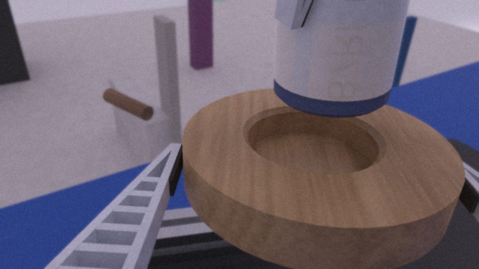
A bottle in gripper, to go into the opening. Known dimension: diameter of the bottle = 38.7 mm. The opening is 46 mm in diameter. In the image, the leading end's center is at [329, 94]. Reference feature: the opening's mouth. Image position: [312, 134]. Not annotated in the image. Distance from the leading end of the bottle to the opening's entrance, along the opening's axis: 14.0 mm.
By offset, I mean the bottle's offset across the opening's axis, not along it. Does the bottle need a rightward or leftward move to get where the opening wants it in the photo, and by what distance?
Leftward, 3.5 mm

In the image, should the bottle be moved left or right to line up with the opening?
Left

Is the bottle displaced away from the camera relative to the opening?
Yes

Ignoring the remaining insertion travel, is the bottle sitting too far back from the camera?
Yes.

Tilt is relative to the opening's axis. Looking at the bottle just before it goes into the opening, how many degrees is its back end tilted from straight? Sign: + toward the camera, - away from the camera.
+2.8°

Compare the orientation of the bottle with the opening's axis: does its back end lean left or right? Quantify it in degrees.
Left, 2.1°

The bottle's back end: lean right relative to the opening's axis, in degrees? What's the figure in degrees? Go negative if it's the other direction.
-2.1
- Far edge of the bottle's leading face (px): [331, 76]
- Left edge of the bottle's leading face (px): [279, 89]
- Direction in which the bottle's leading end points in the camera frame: [0.01, 0.86, 0.51]
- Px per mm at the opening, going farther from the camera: 1.3
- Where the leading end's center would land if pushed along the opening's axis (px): [323, 130]
